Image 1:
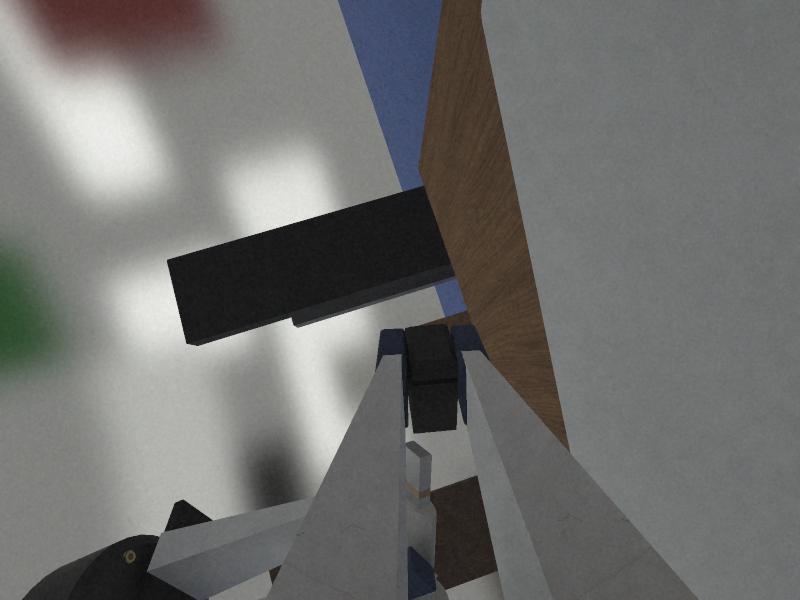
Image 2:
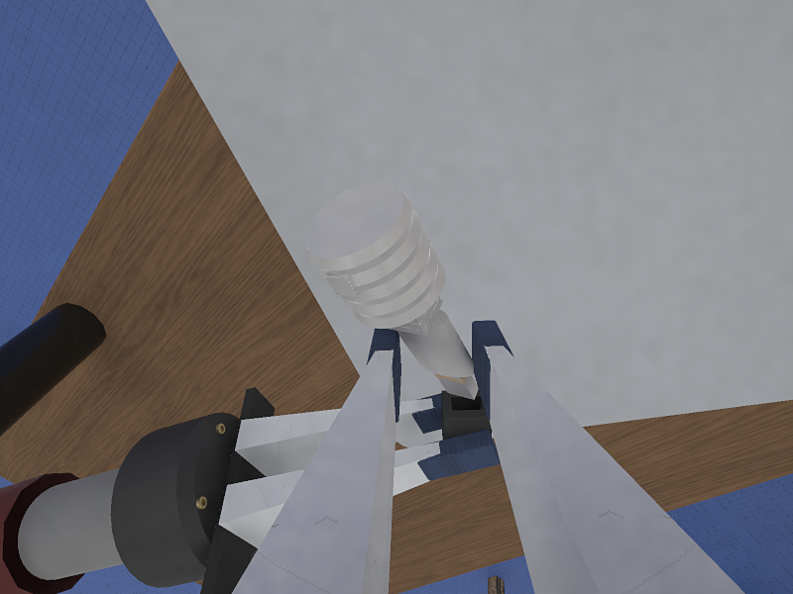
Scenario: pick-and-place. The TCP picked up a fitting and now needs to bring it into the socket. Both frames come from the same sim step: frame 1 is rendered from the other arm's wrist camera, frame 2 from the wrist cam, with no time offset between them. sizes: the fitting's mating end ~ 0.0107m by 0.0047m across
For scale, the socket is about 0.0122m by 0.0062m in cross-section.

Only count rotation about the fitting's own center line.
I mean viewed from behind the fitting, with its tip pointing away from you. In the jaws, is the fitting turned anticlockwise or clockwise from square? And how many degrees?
clockwise, 27.4°
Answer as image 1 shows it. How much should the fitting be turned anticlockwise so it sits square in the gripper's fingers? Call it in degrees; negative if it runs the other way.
-27.4
